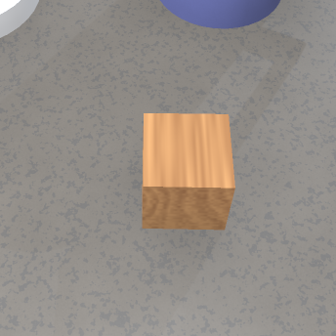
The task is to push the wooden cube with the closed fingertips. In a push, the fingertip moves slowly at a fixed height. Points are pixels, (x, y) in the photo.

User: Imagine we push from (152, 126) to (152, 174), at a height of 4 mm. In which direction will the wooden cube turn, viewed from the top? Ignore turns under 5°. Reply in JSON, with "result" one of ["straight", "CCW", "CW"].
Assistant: {"result": "CCW"}
